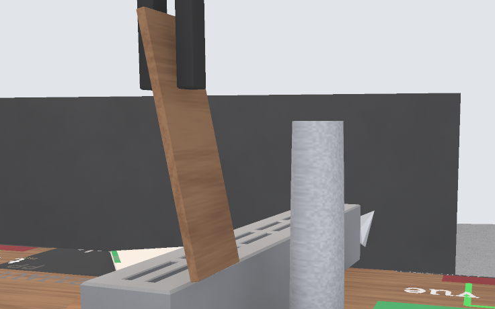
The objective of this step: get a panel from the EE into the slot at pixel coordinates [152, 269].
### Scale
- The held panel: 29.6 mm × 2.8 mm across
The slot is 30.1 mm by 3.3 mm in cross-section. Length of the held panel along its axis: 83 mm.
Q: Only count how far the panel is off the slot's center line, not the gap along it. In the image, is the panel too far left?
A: No

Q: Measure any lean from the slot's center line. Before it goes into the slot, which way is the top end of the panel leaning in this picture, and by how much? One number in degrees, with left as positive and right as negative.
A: 10.1°

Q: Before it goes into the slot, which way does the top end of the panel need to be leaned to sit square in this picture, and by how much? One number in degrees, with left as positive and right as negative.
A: -10.1°

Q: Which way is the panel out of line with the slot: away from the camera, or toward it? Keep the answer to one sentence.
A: It is out of line toward the camera.

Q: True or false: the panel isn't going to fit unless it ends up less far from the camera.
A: False

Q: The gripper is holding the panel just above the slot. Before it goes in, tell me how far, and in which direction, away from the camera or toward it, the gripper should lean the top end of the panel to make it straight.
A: 5.4 degrees, toward the camera

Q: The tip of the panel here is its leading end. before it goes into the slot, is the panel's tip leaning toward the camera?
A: yes
